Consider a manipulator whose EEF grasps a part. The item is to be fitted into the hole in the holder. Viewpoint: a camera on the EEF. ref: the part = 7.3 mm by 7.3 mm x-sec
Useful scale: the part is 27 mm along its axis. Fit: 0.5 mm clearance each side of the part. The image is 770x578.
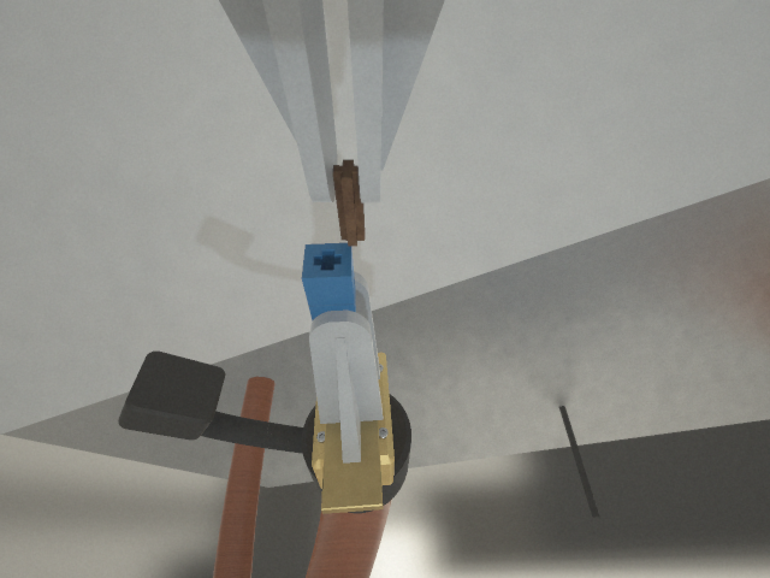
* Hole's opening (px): (327, 259)
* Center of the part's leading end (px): (353, 237)
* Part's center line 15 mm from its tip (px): (350, 203)
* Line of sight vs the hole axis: 46 degrees
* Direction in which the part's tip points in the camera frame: [-0.02, 0.51, 0.86]
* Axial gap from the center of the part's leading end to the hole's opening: 2 mm
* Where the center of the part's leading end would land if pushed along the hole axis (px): (353, 242)
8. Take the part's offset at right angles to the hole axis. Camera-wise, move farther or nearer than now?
Nearer
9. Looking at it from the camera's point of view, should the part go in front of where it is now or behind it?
front
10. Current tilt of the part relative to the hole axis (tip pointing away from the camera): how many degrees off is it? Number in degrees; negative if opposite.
+10
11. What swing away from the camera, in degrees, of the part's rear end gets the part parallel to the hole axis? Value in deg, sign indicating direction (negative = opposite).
+10
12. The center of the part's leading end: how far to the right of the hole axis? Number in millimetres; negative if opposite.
+9
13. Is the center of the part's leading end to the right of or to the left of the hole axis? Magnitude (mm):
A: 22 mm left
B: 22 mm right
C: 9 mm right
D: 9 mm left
C
